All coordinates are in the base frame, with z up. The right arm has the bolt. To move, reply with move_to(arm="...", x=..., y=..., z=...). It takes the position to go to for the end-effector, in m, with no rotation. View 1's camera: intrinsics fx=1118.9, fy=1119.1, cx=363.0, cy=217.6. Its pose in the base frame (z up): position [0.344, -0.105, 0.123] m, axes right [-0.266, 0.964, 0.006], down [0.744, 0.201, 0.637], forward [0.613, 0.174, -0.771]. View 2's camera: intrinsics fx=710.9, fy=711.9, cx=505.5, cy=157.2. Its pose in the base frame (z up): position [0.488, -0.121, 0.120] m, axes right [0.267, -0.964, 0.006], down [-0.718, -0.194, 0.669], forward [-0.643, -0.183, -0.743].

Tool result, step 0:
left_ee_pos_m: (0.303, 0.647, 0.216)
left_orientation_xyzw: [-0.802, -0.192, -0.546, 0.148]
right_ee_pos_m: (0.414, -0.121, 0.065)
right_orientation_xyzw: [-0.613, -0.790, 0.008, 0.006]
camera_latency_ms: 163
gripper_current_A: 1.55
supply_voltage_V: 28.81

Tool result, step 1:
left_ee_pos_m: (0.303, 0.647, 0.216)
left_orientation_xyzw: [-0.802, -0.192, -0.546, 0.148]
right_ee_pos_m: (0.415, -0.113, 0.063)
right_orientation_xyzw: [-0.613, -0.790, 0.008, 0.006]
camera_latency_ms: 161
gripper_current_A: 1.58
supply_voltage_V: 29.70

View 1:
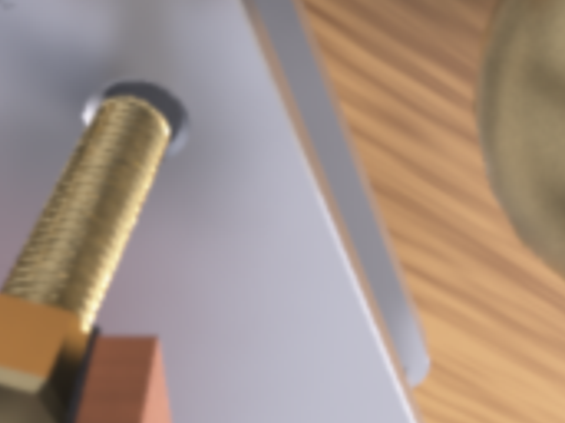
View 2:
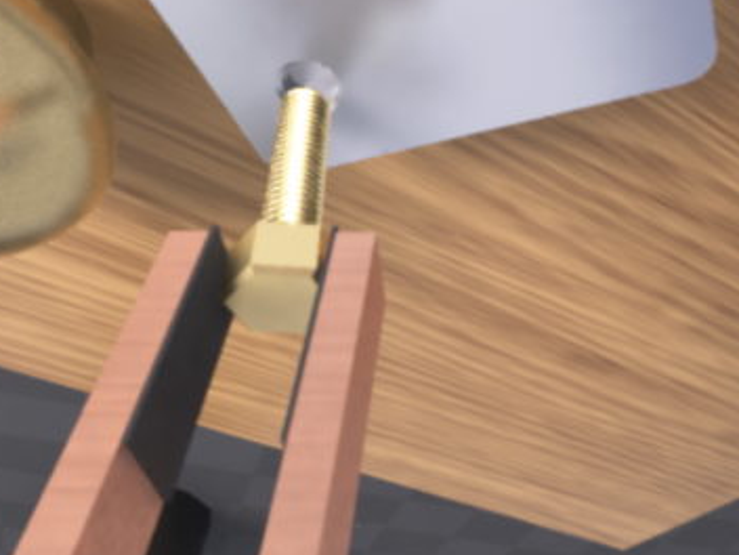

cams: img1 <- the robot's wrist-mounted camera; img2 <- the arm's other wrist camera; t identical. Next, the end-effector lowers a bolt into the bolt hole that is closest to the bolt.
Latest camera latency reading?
161 ms
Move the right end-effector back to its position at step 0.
move_to(arm="right", x=0.414, y=-0.121, z=0.065)
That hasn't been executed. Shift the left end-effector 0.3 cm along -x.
move_to(arm="left", x=0.300, y=0.647, z=0.216)
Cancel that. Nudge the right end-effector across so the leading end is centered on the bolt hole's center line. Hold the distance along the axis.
move_to(arm="right", x=0.416, y=-0.113, z=0.063)
